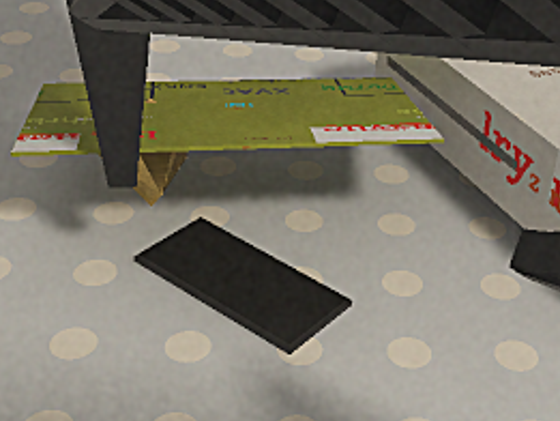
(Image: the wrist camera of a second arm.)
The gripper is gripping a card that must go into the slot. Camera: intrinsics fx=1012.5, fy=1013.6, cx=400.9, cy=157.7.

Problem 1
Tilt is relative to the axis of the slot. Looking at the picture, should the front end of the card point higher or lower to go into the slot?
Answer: higher
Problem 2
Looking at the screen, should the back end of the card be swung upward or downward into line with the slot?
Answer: downward
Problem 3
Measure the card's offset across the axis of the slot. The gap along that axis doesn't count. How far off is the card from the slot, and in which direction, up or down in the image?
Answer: 2.2 mm up
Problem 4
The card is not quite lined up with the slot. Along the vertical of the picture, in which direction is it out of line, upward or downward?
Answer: Upward
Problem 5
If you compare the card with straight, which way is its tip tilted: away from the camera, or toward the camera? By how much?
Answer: Toward the camera, 17 degrees
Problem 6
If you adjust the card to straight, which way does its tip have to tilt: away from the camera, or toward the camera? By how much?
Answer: Away from the camera, 17 degrees
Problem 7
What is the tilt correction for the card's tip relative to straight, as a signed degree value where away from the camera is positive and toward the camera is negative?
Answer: +17°
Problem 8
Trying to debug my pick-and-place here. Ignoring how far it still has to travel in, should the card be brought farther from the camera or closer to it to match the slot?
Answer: Farther
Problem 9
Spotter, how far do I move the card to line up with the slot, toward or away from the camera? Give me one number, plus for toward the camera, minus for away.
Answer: -1.5 mm
